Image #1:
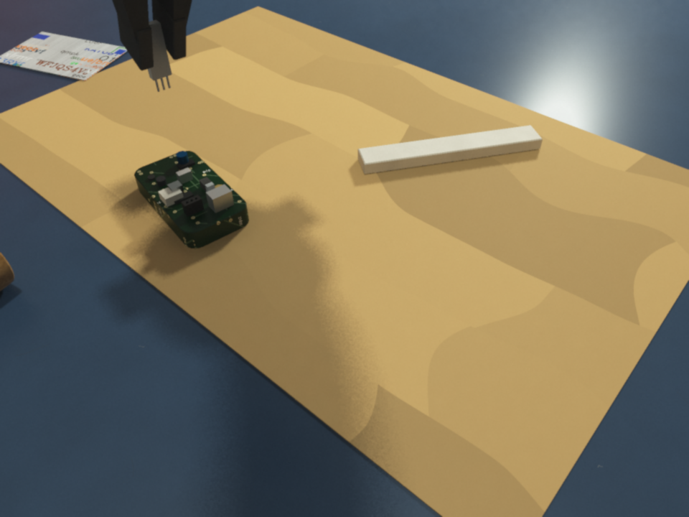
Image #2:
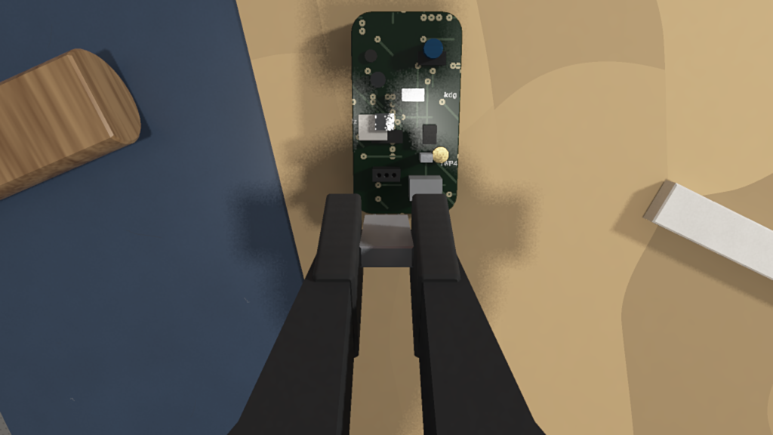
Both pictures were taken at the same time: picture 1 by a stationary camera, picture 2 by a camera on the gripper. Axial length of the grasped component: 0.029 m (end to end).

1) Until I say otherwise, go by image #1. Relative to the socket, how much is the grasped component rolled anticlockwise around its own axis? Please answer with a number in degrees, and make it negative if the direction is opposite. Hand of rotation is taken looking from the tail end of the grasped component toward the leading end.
0
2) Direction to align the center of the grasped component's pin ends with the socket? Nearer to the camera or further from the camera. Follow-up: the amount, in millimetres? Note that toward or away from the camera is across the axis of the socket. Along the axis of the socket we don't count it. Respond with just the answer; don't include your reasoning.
Nearer, 0.1 mm
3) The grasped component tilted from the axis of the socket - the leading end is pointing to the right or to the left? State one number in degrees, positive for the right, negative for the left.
0
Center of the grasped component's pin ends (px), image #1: (164, 89)
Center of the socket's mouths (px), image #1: (191, 200)
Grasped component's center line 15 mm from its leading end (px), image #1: (156, 56)
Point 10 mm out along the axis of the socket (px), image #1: (187, 184)
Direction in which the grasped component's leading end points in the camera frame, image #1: [0.00, 0.71, 0.70]
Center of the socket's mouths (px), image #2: (386, 175)
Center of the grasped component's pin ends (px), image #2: (386, 216)
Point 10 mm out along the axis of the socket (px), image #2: (386, 179)
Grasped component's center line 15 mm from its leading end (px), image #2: (386, 234)
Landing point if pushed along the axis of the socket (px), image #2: (386, 174)
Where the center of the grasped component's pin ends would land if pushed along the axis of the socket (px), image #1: (191, 200)
